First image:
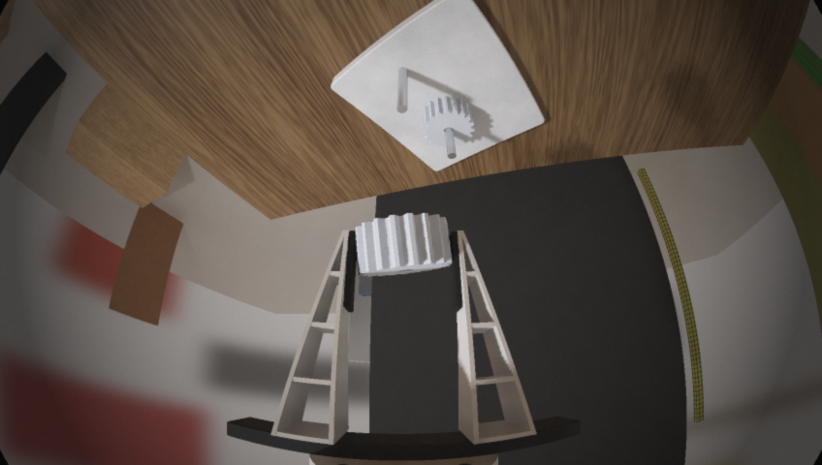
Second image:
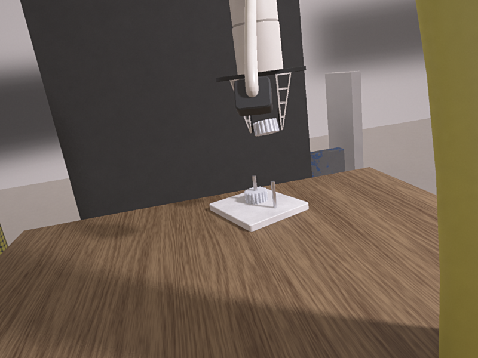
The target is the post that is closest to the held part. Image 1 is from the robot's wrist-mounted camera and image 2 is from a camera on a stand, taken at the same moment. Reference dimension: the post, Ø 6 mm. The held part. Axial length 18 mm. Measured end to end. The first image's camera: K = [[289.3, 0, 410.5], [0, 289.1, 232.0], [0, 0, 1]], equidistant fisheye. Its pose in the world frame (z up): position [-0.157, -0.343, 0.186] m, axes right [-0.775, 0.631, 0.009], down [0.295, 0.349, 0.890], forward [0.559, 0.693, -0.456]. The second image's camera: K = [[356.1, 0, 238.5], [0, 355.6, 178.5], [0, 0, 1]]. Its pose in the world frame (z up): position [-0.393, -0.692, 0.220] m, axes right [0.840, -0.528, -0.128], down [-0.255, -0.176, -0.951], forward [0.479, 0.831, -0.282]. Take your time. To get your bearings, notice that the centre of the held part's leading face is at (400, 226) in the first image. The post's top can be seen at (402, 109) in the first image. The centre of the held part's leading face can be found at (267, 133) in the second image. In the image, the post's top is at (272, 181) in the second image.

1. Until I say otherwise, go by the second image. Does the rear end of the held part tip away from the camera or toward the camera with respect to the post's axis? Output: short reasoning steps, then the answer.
If it were straight, the held part would be seen about 80° from end-on
It's seen about 96° from end-on
Its rear end leans 96 - 80 = 16° away from the camera, so its leading end points toward the camera
Answer: Away

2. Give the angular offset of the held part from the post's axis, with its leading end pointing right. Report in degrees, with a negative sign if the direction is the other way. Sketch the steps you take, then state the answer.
Leading end at (267, 133)
10 mm back along its center line: (266, 126)
If it were straight, that would be at (266, 126)
The difference has a component of 0.6 px left
At about 0.68 px/mm, that's 0.6 / 0.68 = 0.9 mm
Its rear end leans asin(0.9 / 10) = 5° that way, so its leading end points right
Answer: 5
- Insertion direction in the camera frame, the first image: [-0.01, -0.89, 0.46]
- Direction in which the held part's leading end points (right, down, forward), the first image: [-0.12, -0.97, 0.21]
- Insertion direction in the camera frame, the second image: [0.13, 0.95, 0.28]
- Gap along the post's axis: 75.1 mm
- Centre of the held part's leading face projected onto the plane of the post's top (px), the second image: (272, 181)
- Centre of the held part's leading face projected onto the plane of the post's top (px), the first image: (402, 110)
